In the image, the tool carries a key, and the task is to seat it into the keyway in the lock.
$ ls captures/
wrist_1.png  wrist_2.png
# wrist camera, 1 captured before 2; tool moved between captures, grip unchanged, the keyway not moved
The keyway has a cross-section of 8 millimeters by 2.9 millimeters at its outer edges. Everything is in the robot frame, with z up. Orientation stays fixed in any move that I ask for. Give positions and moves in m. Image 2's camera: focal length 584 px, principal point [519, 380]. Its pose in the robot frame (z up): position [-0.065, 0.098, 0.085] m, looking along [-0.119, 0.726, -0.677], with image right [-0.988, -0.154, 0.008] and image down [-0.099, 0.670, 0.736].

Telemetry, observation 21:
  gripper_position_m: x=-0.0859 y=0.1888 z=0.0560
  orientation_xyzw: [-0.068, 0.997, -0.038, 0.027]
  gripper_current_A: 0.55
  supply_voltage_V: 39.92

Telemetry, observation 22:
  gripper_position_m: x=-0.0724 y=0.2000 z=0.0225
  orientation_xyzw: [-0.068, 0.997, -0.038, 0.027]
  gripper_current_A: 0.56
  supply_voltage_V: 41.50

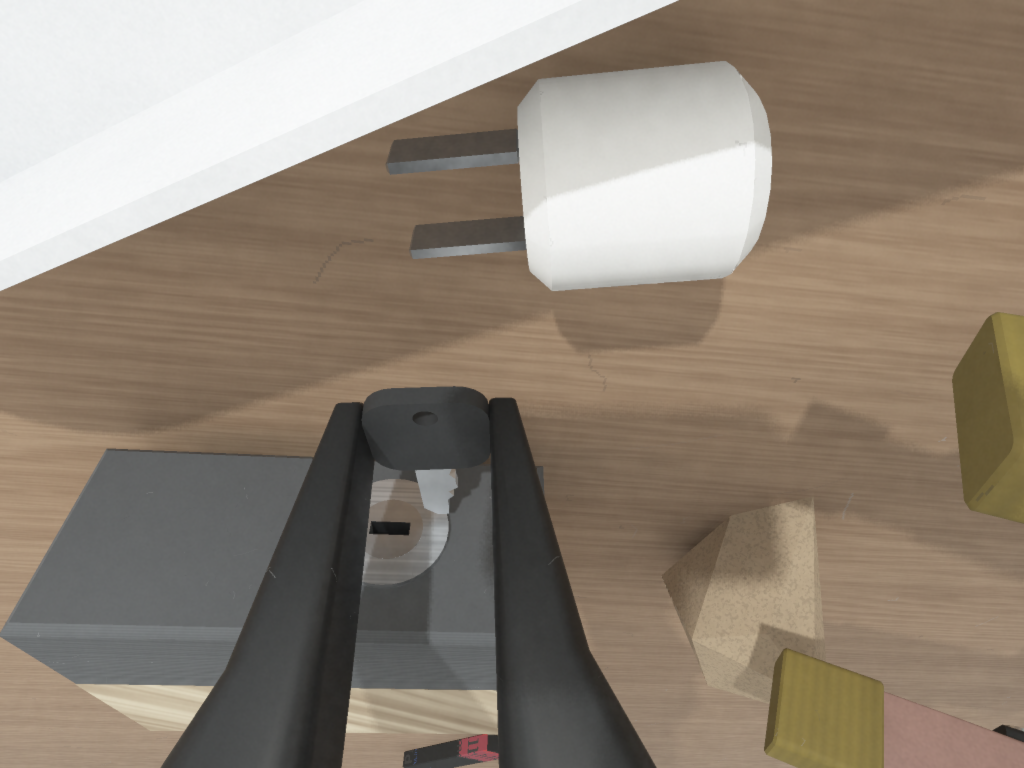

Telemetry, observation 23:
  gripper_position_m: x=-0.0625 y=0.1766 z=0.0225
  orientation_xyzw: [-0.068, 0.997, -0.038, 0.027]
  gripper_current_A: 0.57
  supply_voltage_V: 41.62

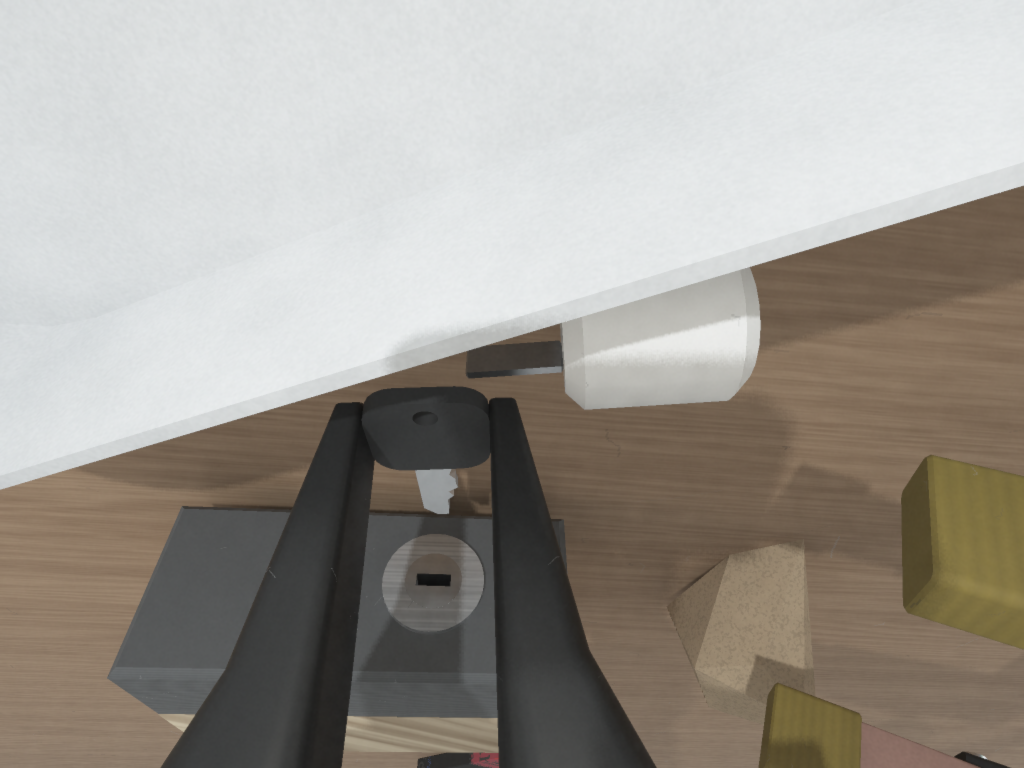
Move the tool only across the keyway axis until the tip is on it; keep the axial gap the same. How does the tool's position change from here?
x=0.0024 y=0.0002 z=0.0036
